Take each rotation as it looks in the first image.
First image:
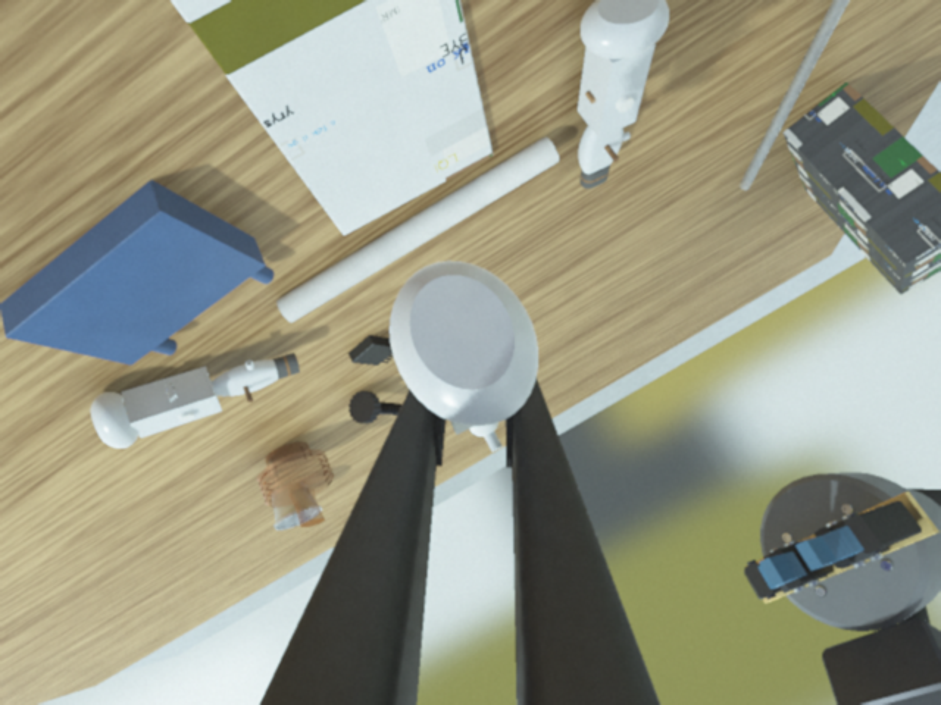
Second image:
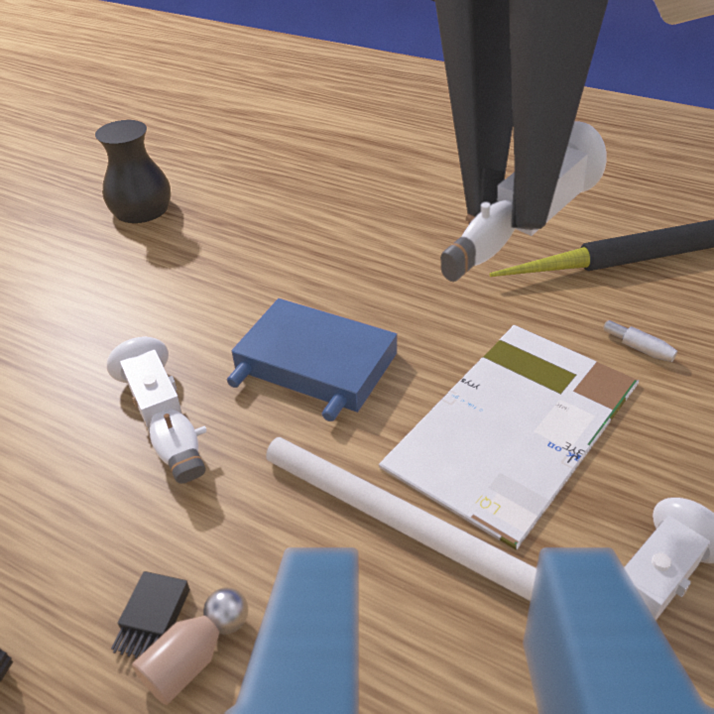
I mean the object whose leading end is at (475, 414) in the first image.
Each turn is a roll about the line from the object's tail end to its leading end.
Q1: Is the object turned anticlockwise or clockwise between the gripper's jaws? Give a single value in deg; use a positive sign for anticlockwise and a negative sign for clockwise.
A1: 28
